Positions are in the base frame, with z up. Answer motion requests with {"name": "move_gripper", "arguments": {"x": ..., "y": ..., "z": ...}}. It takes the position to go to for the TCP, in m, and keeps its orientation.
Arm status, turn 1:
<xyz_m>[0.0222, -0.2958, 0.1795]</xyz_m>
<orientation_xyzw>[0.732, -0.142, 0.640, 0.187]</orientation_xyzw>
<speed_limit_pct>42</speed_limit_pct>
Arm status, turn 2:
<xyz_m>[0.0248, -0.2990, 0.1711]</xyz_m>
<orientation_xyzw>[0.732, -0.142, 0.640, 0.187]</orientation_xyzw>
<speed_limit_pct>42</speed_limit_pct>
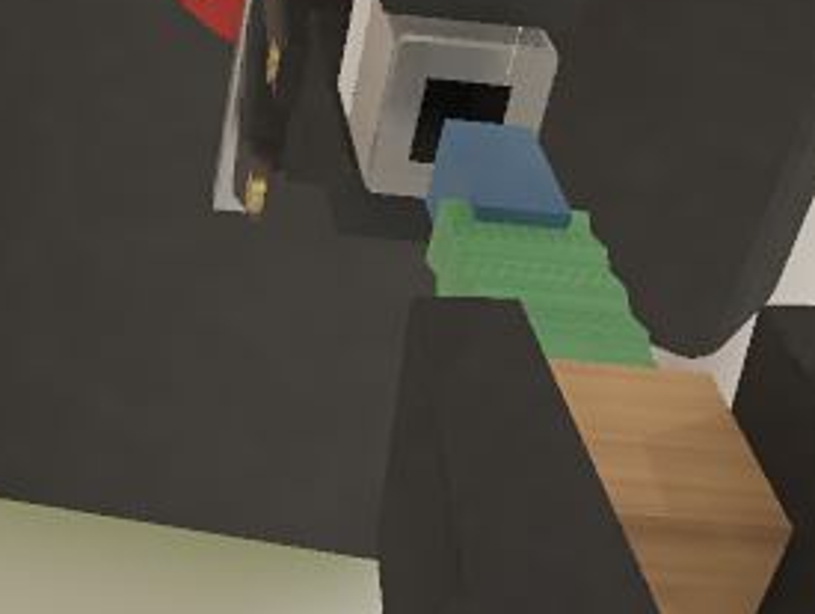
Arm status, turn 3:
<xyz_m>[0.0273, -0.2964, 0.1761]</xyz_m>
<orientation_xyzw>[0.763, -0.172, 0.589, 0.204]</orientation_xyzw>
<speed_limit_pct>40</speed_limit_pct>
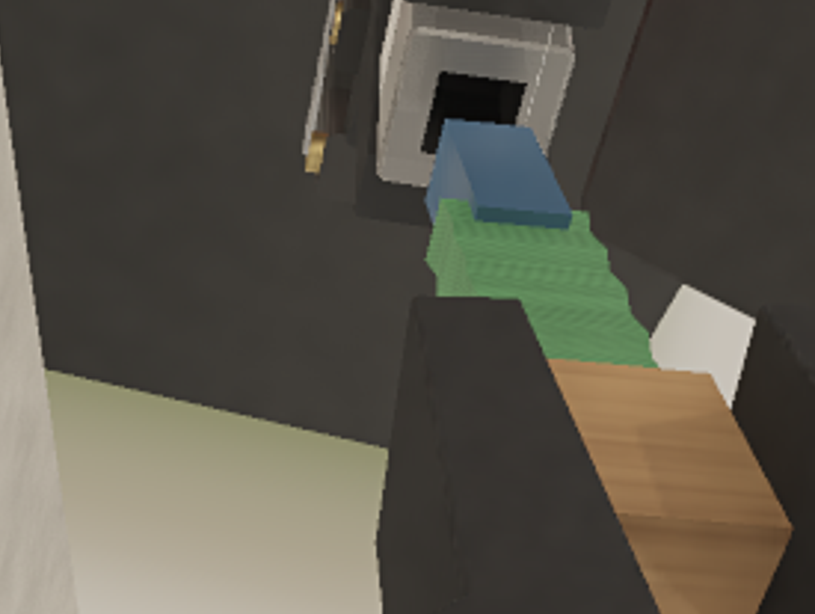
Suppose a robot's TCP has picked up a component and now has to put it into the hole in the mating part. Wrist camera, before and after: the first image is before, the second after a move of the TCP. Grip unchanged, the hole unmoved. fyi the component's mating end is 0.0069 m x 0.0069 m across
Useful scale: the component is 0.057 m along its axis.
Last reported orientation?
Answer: [0.763, -0.172, 0.589, 0.204]
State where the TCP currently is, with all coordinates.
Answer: [0.0273, -0.2964, 0.1761]
